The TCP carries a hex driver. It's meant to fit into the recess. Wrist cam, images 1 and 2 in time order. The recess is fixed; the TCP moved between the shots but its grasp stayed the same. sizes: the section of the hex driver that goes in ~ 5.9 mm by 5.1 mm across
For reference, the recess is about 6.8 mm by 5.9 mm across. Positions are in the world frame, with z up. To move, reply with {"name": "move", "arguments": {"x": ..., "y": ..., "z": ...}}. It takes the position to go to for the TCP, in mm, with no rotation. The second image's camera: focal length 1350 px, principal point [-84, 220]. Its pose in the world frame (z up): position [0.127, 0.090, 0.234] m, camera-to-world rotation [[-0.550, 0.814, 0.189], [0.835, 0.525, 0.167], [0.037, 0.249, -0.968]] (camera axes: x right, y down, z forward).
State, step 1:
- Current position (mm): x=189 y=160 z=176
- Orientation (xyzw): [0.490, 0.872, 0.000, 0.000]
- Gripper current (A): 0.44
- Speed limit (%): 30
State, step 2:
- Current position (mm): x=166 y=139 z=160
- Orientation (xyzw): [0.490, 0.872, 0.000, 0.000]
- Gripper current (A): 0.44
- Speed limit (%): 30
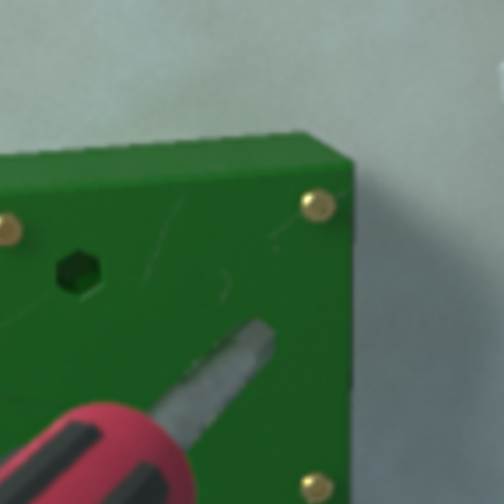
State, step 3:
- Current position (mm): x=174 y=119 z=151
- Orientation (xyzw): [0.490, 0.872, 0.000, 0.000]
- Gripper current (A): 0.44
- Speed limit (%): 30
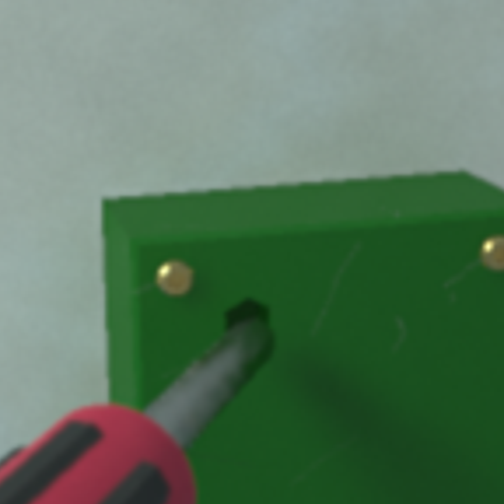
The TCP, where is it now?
x=174 y=119 z=151
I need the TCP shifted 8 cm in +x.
{"name": "move", "arguments": {"x": 254, "y": 119, "z": 151}}
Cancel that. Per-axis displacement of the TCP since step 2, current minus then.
x=8 y=-20 z=-9
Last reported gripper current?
0.44 A
